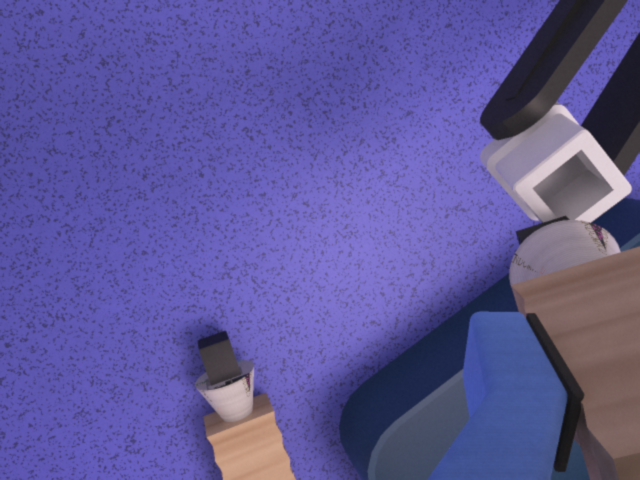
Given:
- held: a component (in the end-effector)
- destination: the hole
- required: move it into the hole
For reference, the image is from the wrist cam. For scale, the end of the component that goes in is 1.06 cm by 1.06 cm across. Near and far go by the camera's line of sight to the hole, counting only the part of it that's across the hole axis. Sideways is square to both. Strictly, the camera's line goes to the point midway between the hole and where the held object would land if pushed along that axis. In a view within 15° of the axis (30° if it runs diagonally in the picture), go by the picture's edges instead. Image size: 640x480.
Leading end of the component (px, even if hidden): (545, 244)
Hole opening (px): (573, 189)
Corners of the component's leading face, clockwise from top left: (516, 231), (564, 216), (574, 258), (528, 272)
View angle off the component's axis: 26.4 degrees
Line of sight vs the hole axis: 30.1 degrees
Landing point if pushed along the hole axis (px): (543, 242)

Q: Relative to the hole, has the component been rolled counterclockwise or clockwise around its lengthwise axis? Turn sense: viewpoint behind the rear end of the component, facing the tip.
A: Clockwise

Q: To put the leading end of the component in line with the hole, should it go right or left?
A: Right

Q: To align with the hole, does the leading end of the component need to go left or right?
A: Right

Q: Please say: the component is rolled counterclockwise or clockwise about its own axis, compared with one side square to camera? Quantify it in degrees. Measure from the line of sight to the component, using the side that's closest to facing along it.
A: 19.7 degrees clockwise

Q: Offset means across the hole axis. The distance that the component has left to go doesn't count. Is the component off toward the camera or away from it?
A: away

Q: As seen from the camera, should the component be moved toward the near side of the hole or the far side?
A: near

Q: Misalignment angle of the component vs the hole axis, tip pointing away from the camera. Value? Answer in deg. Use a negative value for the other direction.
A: 5.9

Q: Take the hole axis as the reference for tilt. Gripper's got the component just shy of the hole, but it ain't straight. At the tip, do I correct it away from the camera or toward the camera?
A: Toward
